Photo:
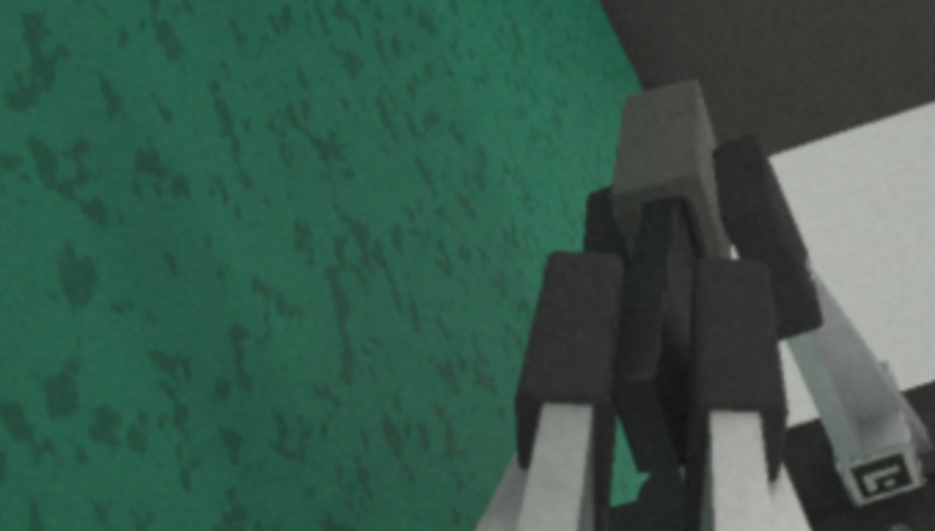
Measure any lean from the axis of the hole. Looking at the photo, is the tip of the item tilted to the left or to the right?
To the right.

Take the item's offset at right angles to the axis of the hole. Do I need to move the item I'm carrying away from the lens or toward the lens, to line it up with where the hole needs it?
I need to move it away from the lens.

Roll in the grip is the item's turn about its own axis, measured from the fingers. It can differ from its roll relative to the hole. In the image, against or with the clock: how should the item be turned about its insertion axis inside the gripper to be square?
with the clock

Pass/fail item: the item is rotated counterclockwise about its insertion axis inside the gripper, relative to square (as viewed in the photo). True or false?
True

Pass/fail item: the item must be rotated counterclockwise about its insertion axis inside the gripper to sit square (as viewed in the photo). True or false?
False

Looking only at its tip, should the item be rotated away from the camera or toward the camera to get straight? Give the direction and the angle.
Toward the camera, 4°
